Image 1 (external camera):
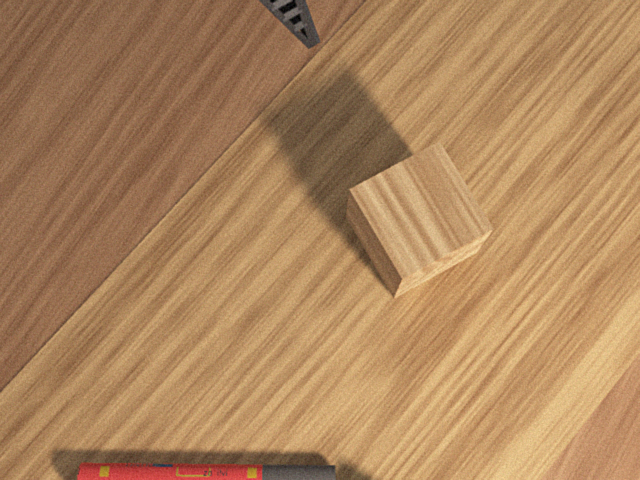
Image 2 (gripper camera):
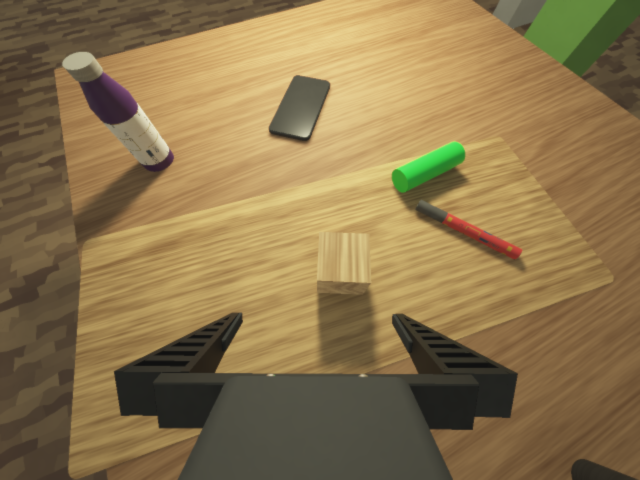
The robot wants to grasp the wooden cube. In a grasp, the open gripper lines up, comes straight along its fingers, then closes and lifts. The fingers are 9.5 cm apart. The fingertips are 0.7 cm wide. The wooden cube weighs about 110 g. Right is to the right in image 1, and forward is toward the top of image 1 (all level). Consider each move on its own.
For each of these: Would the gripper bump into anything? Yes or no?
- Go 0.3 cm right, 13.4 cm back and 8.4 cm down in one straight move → No
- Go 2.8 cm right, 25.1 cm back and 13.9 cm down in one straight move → Yes
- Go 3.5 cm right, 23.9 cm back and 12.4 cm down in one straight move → Yes
